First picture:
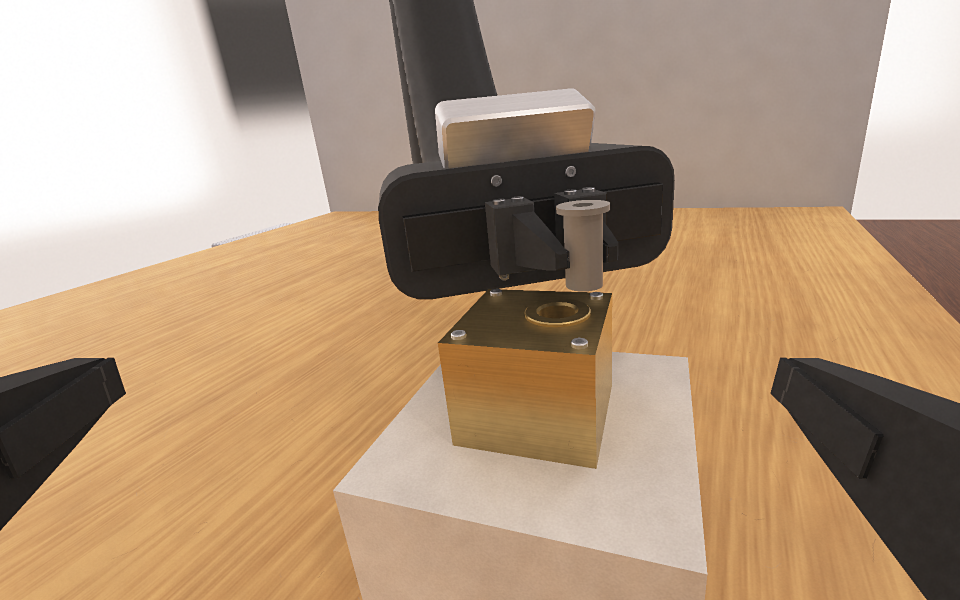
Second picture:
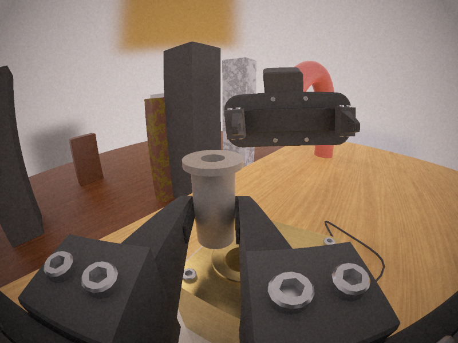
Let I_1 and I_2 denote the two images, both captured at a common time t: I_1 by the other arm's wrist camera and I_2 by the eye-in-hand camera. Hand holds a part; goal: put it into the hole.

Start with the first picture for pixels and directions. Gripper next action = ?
Move the part 9.9 mm to the left and 1.7 mm nearer to the camera. Then slide it straight in.
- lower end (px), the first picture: [584, 285]
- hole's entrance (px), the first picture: [557, 309]
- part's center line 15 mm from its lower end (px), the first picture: [583, 244]
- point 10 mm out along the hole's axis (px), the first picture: [556, 284]
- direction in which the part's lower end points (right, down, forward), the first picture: [0.10, 0.93, 0.36]
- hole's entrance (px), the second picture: [243, 257]
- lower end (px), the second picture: [215, 236]
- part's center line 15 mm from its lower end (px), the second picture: [214, 199]
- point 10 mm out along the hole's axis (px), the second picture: [244, 236]
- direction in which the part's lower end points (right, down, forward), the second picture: [0.00, 0.93, 0.37]
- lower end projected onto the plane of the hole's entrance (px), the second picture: [216, 253]
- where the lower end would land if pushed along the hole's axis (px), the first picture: [584, 307]
